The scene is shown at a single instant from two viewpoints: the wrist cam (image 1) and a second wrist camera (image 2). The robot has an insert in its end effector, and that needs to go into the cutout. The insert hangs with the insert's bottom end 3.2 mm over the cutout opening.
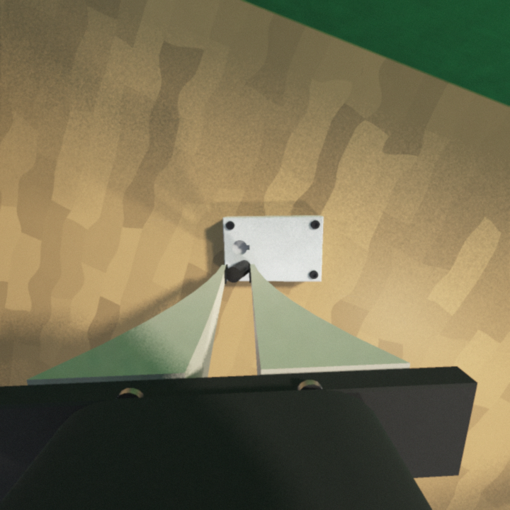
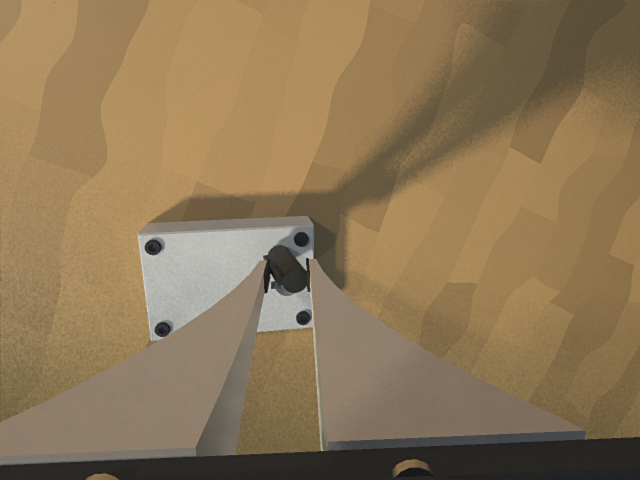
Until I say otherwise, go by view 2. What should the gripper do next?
Tilt the insert's tail end 8 deg to the left and 5 deg nearer to the camera, pivoting on its tip. Move the insert 13.7 mm further from the camera. Then guide it straight in.
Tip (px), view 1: [244, 266]
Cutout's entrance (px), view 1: [239, 247]
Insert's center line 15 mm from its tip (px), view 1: [238, 271]
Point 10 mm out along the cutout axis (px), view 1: [237, 250]
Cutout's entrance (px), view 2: [287, 284]
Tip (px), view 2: [279, 256]
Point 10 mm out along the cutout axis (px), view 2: [289, 292]
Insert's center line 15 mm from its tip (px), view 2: [288, 269]
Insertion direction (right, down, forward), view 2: [-0.16, -0.26, 0.95]
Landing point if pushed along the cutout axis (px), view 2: [278, 254]
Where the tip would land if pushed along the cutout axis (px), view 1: [244, 265]

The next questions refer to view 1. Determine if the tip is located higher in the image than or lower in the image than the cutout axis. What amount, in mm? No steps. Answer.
13.2 mm lower

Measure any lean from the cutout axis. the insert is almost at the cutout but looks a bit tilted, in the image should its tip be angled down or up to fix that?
its tip should be angled up.
